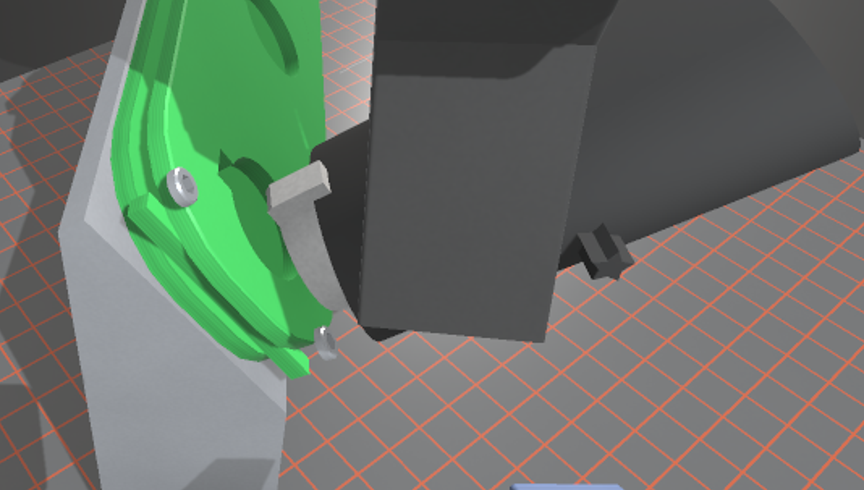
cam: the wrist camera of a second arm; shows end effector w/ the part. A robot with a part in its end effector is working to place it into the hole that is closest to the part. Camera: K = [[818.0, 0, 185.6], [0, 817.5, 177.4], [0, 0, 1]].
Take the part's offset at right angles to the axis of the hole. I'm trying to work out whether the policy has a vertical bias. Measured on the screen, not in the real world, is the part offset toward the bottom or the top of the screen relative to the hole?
Bottom
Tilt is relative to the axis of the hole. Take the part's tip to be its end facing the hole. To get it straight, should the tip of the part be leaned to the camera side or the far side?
Lean it 4° to the far side.
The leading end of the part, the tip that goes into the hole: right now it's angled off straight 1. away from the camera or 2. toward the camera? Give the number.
2
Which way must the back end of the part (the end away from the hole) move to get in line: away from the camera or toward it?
Toward it
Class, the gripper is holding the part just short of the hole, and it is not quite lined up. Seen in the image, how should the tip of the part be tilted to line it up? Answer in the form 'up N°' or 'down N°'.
up 3°
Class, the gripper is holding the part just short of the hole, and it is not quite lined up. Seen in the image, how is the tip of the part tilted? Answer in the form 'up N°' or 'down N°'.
down 3°
